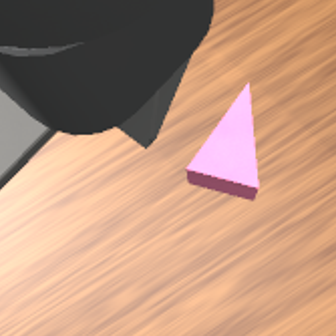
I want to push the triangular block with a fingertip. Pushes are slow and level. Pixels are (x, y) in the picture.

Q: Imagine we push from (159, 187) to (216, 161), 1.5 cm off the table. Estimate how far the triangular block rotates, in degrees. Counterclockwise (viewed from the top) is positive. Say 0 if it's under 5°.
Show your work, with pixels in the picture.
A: In the picture, it goes mostly right.
The center of mass is at (230, 154).
The push's line passes through the center of mass.
Pushing right, through the center of mass, slides it with almost no turn.
Answer: 0
